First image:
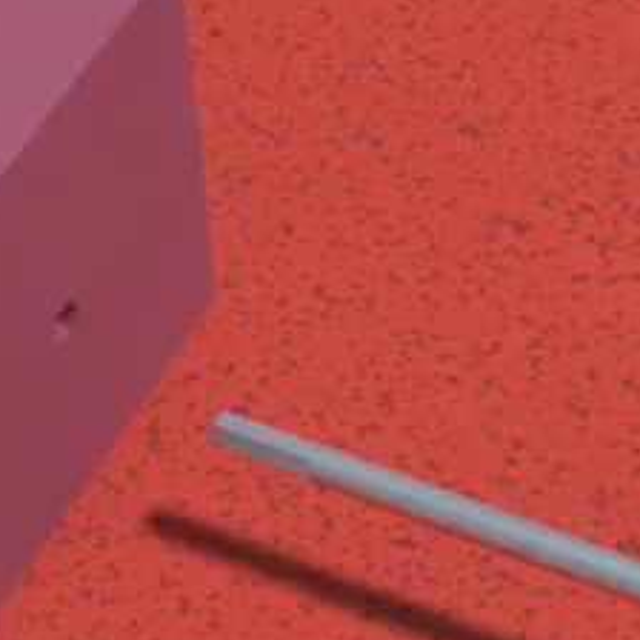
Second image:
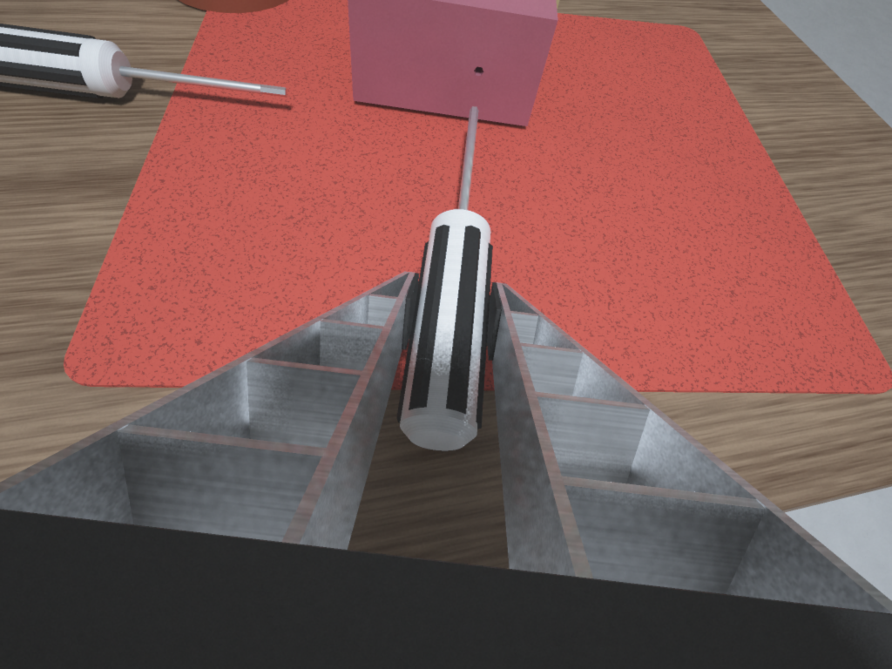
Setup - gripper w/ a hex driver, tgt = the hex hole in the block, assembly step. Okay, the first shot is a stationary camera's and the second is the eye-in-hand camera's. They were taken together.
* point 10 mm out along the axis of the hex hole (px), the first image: (162,354)
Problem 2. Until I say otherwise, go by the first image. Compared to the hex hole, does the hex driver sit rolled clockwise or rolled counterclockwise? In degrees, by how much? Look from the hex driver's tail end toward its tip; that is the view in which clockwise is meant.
Unclear from this view: somewhere between 14° clockwise and 14° counterclockwise. A closer look or another angle would help.
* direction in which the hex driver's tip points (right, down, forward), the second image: [0.10, -0.85, 0.53]
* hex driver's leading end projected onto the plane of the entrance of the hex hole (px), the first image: (74,378)
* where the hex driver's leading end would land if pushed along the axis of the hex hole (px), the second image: (475,88)
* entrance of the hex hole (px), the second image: (478,71)
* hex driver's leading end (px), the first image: (218,427)
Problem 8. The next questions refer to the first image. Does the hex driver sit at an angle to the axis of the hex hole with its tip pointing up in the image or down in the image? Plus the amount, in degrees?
up, 1°
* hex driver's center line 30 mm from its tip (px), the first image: (520,538)
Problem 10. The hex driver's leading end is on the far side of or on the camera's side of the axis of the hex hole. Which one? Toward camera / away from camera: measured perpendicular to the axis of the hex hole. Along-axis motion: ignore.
far side
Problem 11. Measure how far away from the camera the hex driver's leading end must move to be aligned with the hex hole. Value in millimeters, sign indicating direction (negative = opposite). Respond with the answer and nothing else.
-6.0
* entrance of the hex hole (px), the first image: (65,322)
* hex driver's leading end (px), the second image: (474,109)
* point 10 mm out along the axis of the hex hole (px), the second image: (477,85)
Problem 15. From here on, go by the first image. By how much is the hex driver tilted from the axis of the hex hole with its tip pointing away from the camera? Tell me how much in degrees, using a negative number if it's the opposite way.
+1
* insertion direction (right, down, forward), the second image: [0.07, -0.85, 0.52]
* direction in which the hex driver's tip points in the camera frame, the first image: [-0.88, -0.30, 0.38]
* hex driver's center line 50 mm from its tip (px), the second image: (464,194)
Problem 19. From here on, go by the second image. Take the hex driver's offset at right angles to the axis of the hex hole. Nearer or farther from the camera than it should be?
farther
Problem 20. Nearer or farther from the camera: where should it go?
nearer
